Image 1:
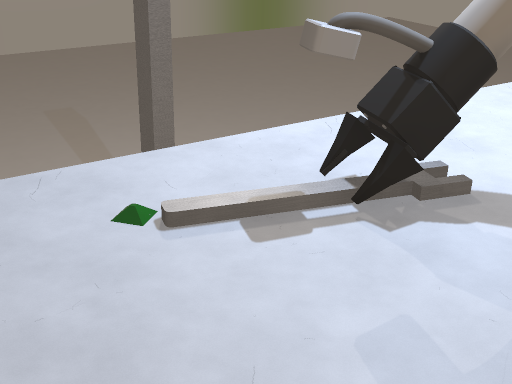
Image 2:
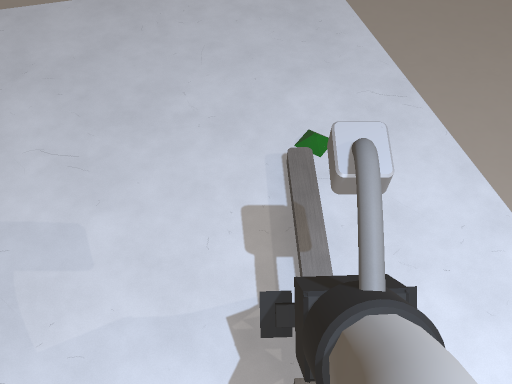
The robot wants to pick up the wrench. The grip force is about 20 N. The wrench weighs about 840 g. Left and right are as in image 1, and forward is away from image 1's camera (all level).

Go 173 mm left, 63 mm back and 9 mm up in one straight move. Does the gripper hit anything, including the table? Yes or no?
No
